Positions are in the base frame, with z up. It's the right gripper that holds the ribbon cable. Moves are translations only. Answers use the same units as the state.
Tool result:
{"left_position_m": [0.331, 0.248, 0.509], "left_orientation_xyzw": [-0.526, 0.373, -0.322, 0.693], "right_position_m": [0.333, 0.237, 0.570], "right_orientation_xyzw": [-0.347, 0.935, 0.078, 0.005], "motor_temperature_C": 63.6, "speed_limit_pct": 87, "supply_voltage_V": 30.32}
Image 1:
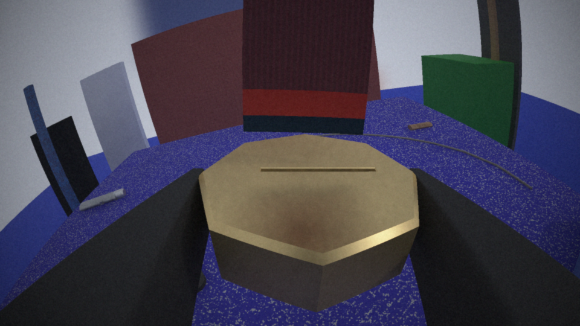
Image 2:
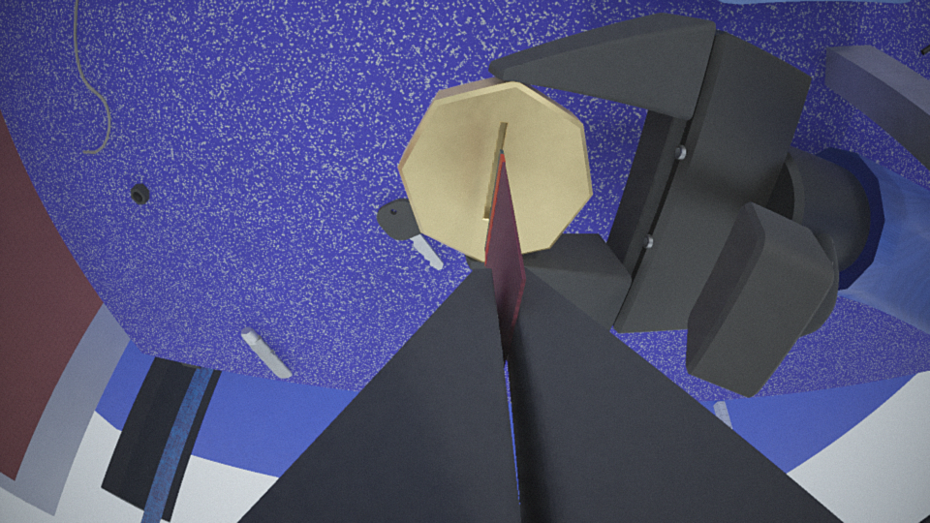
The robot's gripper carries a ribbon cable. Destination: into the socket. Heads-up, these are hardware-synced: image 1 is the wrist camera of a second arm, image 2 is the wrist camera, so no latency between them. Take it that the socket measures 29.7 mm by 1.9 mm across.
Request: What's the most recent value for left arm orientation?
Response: [-0.526, 0.373, -0.322, 0.693]
